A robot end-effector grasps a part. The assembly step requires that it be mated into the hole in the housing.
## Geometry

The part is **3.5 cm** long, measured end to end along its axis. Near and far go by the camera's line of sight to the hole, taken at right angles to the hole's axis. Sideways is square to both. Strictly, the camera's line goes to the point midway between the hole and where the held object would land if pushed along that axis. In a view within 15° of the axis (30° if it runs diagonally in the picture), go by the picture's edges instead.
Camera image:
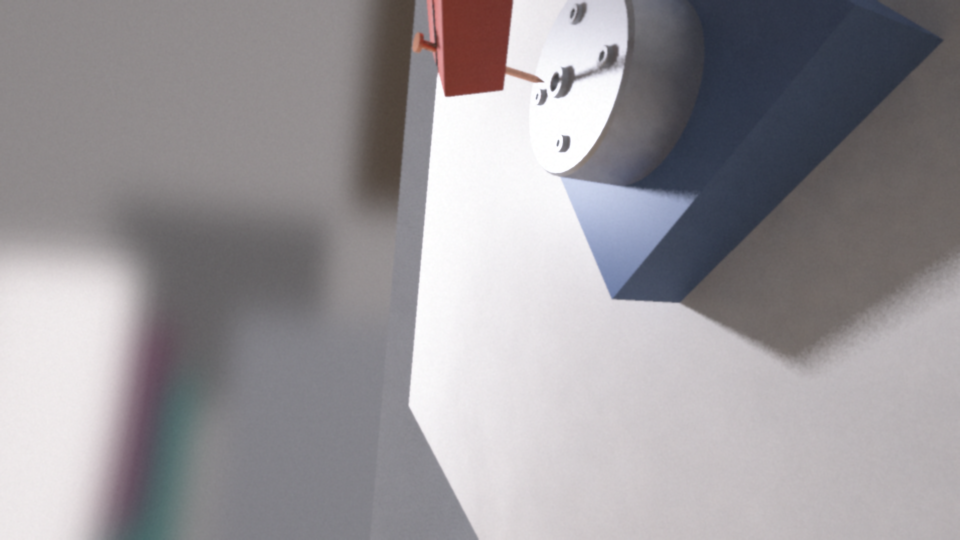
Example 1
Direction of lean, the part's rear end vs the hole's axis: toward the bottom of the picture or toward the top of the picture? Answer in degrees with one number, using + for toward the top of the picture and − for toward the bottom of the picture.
3
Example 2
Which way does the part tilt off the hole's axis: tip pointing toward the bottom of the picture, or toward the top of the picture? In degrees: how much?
3° down
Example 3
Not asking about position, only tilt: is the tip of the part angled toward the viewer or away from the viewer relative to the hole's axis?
away
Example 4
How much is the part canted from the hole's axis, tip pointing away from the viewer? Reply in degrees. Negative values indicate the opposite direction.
9
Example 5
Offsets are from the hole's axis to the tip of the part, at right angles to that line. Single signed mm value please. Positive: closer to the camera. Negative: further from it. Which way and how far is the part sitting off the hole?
-3
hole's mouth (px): (554, 81)
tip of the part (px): (544, 82)
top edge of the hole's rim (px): (556, 72)
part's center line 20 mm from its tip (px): (476, 60)
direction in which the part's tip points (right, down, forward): [0.87, 0.06, 0.49]
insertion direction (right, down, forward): [0.93, 0.07, 0.35]
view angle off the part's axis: 58°
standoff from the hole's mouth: 1 mm
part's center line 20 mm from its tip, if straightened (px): (470, 65)
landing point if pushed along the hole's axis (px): (549, 83)
